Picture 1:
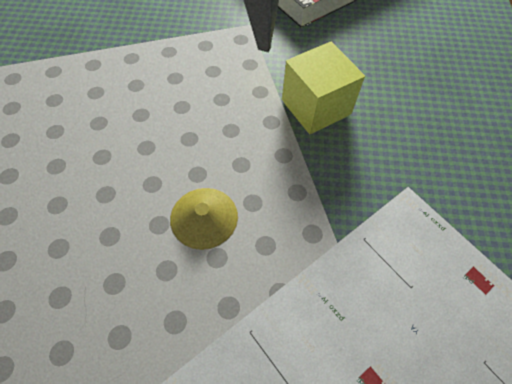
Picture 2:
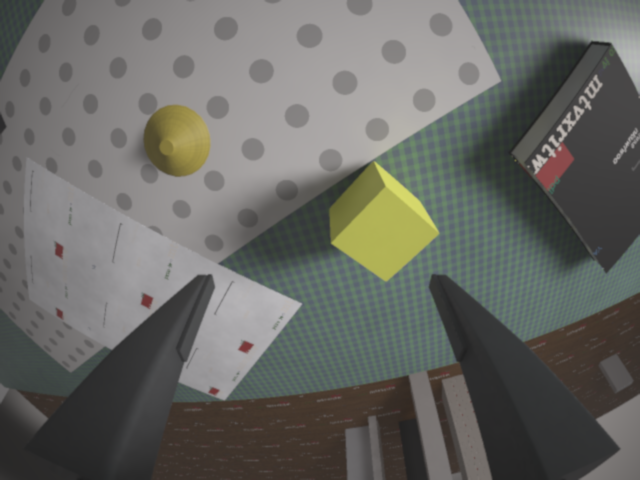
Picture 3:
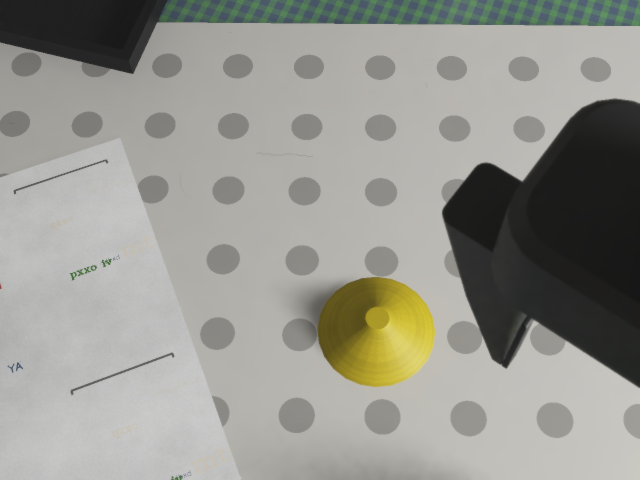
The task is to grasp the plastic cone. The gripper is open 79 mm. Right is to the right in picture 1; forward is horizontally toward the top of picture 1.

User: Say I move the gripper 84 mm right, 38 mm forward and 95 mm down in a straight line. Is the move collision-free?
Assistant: Yes
